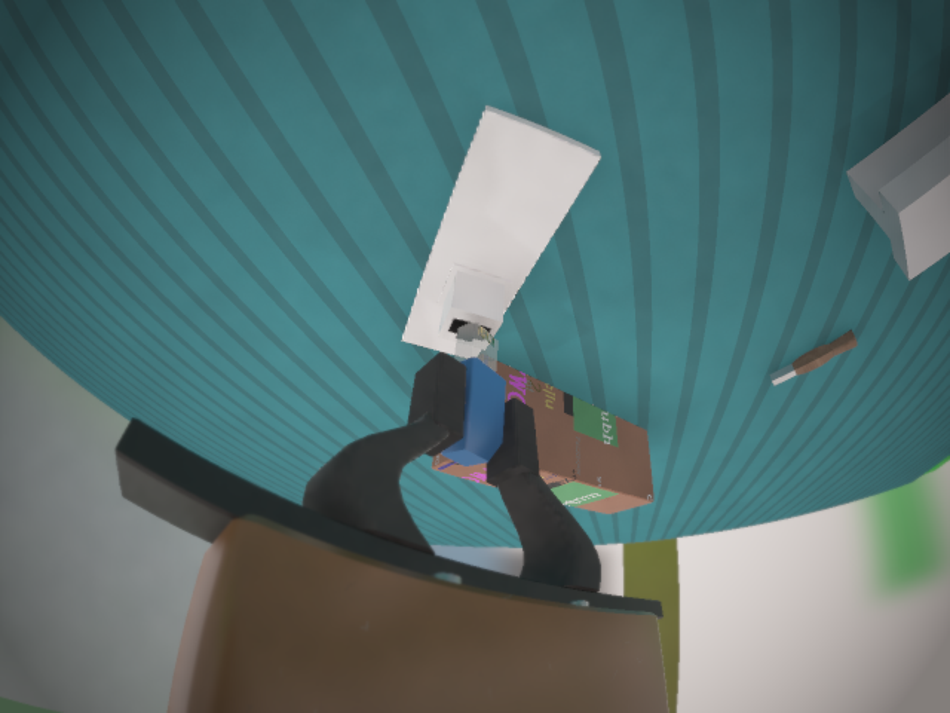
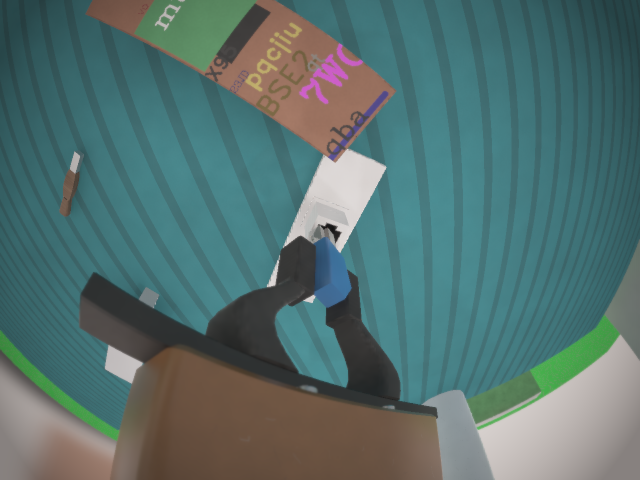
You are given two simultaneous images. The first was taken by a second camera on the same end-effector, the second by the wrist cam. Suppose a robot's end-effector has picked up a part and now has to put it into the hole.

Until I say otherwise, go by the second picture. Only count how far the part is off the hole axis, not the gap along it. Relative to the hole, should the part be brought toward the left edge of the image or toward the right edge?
It should be brought toward the right edge.
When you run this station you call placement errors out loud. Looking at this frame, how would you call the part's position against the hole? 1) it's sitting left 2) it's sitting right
1
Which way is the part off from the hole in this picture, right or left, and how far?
Left, 3 mm
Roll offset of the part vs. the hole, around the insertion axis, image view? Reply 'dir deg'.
cw 32
